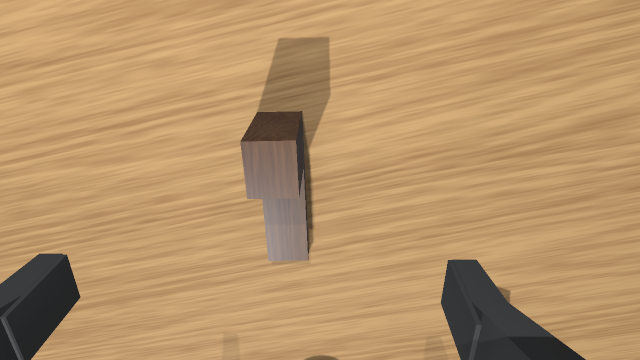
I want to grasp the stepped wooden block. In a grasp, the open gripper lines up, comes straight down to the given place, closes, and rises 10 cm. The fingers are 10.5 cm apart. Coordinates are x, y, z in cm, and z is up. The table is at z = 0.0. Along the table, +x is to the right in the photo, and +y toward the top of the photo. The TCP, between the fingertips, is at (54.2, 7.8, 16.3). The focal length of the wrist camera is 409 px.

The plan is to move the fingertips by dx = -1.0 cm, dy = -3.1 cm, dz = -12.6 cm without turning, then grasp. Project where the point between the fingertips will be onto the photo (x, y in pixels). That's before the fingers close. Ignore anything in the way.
(277, 183)

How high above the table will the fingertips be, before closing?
3.7 cm

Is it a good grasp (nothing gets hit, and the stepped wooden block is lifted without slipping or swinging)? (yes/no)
yes
